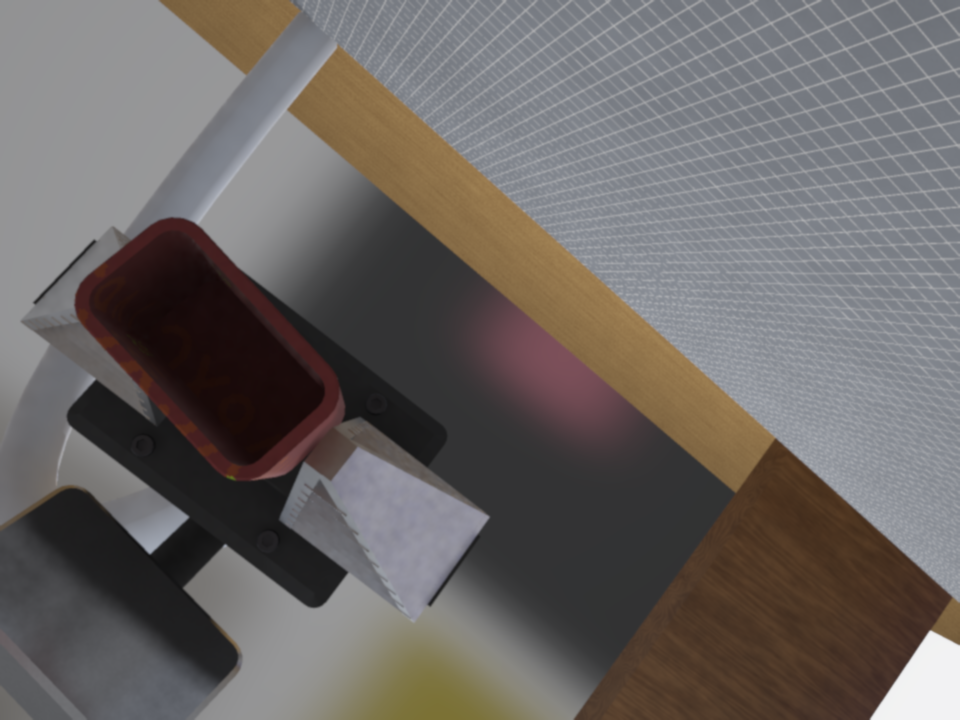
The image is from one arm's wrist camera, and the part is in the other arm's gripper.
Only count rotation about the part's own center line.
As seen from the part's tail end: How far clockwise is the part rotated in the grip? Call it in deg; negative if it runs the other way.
-9
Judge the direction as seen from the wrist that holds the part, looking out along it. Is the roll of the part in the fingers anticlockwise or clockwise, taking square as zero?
Anticlockwise
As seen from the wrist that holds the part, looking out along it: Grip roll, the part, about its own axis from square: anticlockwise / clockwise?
Anticlockwise
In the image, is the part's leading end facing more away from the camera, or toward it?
Toward
